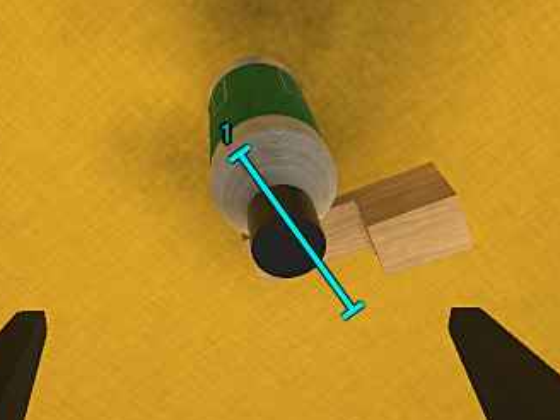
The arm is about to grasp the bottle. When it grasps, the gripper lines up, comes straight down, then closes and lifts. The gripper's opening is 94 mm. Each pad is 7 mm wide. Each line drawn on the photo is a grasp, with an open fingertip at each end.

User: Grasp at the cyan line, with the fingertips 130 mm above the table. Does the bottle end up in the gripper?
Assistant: Yes
